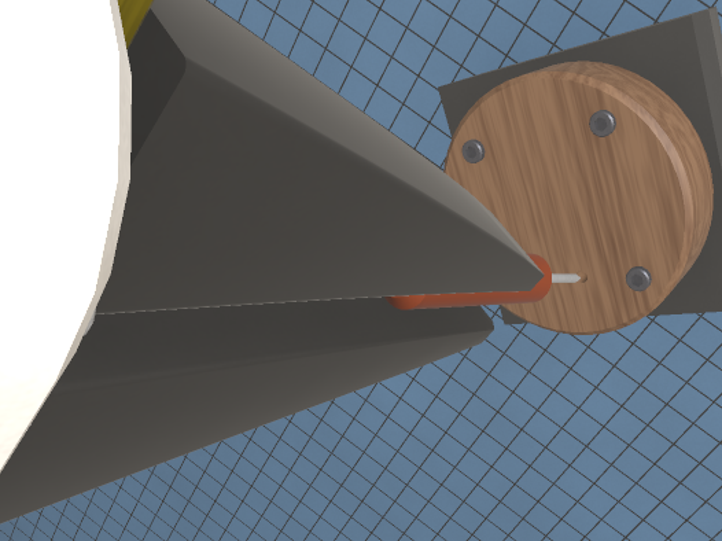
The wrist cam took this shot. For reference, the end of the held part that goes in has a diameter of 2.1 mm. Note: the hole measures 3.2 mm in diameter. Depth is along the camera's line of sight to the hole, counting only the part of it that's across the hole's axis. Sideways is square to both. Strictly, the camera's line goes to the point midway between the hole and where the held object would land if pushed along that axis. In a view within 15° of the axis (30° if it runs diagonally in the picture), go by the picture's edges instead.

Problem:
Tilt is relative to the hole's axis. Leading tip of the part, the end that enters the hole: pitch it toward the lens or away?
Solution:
Toward the lens
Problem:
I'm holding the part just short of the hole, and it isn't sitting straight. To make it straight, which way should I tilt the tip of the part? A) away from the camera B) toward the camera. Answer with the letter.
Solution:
B
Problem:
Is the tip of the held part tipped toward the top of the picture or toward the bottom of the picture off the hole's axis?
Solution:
down
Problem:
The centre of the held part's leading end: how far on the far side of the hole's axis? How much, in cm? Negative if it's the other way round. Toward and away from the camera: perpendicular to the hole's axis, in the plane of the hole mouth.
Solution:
-0.09
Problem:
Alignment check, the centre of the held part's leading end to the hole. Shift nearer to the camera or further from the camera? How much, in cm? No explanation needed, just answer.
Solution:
further, 0.09 cm
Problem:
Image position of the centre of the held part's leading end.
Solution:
[580, 278]
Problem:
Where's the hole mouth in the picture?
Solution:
[581, 276]
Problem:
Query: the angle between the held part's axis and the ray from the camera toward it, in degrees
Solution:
25°
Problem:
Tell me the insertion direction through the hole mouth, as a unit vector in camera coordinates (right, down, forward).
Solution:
[0.51, -0.36, 0.78]
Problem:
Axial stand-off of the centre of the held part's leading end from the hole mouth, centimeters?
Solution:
0.25 cm
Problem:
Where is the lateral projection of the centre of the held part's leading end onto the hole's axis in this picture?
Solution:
[577, 280]
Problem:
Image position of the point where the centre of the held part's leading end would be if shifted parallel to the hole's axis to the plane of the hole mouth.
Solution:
[584, 274]
